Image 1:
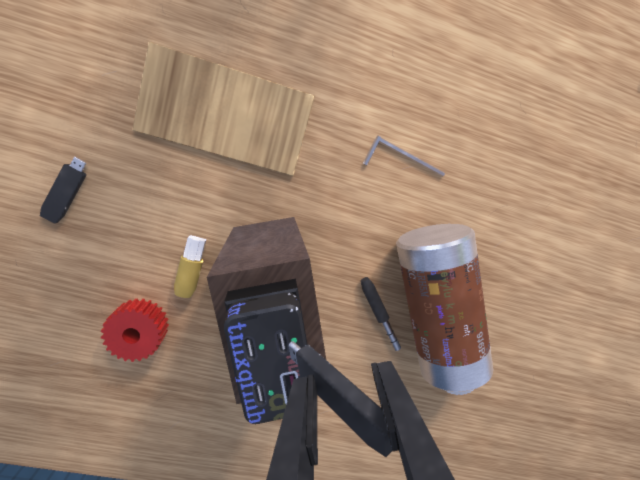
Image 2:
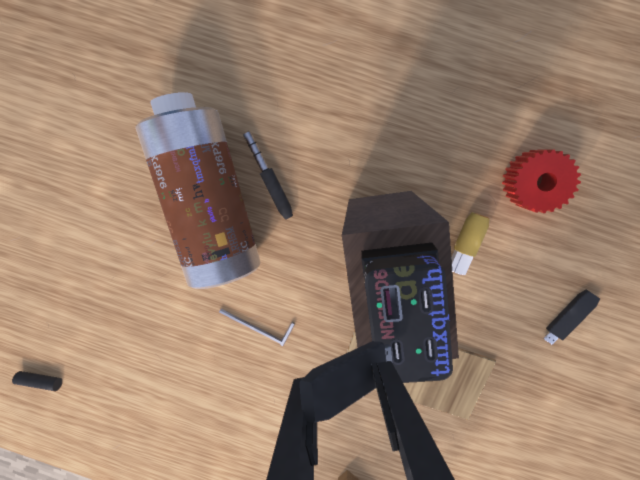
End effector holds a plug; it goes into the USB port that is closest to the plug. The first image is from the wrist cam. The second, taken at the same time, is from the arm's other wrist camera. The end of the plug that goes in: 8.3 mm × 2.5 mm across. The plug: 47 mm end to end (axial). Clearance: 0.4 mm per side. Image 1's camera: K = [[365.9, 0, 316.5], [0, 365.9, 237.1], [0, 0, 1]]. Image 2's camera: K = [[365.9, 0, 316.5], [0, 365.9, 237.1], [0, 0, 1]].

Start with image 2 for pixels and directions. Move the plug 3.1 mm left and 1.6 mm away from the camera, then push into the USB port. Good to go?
No. That move goes the wrong way. Swing the plug's rear end 29.5° right and 18.2° away from the camera, pivoting on its leading end. Turn it 3.2° clockwise, as seen from its rear end. Move the plug 3.1 mm right and 1.6 mm away from the camera. Then guide it straight in.

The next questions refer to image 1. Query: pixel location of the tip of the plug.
(292, 349)

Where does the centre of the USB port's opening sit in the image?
(282, 342)

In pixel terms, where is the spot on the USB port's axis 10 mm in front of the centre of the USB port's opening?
(283, 356)

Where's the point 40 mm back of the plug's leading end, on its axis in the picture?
(373, 425)

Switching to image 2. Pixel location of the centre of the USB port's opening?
(397, 352)

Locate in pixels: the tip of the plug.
(389, 355)

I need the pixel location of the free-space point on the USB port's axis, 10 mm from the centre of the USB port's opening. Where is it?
(399, 367)

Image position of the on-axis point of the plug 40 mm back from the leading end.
(322, 393)

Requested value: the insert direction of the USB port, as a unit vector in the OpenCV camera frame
[0.11, -0.24, 0.96]

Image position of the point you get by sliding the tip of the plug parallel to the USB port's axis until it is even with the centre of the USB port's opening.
(388, 349)

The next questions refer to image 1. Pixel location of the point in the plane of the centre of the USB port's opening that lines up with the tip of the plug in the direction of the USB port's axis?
(291, 344)
